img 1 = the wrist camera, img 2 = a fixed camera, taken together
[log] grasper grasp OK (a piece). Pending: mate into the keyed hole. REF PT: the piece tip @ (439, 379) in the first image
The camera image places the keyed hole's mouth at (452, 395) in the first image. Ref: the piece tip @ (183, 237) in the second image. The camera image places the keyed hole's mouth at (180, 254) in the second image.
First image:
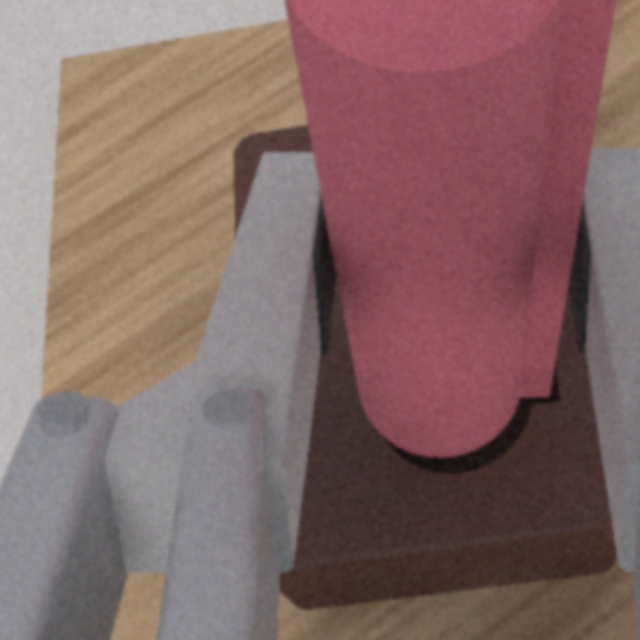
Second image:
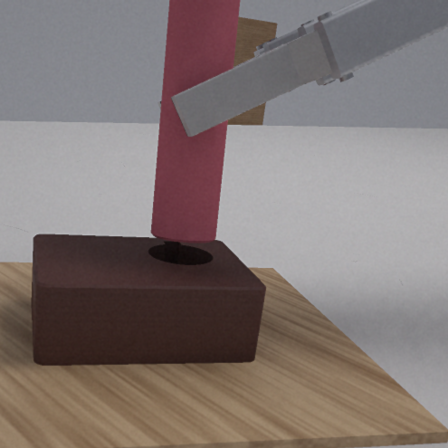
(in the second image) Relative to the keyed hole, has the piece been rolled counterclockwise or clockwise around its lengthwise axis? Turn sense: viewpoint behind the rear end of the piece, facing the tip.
clockwise
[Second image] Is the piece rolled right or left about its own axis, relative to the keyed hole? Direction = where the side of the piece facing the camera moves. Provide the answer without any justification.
left
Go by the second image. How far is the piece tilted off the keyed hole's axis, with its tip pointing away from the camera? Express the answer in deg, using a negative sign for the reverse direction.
-7
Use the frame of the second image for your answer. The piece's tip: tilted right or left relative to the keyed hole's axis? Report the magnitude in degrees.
1° right
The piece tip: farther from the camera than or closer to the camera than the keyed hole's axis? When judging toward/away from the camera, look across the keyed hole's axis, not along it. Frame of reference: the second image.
closer
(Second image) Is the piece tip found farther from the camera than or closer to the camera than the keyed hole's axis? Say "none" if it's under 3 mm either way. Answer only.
none
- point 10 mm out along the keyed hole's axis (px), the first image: (443, 371)
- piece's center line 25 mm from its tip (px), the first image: (437, 314)
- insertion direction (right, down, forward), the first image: [0.17, 0.48, 0.86]
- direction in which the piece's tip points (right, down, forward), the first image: [0.04, 0.49, 0.87]
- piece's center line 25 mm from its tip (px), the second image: (189, 171)
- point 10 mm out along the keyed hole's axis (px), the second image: (183, 229)
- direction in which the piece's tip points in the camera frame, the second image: [-0.09, 0.98, 0.20]
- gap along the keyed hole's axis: 7 mm
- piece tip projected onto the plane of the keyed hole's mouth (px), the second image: (181, 255)
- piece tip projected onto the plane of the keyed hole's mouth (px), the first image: (446, 395)
